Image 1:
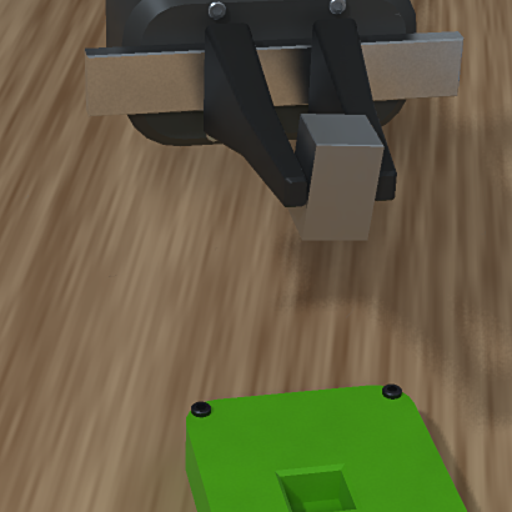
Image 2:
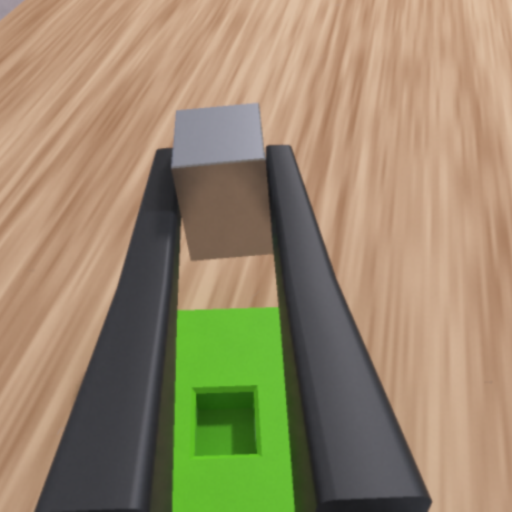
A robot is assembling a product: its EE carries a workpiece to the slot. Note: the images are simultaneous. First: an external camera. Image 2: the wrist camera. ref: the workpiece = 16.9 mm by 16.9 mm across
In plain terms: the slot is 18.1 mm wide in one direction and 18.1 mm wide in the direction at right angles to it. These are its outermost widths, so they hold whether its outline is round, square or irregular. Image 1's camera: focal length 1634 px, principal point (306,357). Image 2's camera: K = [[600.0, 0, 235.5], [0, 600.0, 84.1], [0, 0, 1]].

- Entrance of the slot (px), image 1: (318,489)
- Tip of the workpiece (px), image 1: (326,224)
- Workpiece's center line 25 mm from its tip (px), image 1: (341,134)
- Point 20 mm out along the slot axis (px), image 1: (322,432)
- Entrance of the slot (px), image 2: (225,420)
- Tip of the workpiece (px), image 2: (231,226)
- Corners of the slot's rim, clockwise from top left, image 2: (195,391), (253,389), (257,452), (194,454)
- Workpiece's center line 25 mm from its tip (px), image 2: (218,138)
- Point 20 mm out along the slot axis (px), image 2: (223,385)
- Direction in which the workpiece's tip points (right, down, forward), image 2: [0.09, 0.81, 0.58]
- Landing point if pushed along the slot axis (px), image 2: (234,419)
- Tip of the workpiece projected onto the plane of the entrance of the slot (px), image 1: (308,490)
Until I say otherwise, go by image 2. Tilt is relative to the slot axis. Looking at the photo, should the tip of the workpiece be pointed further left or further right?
It should be pointed further left.
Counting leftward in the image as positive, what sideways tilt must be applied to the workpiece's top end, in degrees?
-4.7°
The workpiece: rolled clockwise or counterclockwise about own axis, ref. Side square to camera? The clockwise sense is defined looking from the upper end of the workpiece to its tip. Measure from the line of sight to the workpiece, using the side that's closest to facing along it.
Clockwise
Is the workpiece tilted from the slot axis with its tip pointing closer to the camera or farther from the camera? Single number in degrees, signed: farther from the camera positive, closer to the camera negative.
-0.4
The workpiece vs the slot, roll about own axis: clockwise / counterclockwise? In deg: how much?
Counterclockwise, 0.2°
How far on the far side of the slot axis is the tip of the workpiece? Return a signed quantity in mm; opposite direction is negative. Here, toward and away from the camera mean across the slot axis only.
0
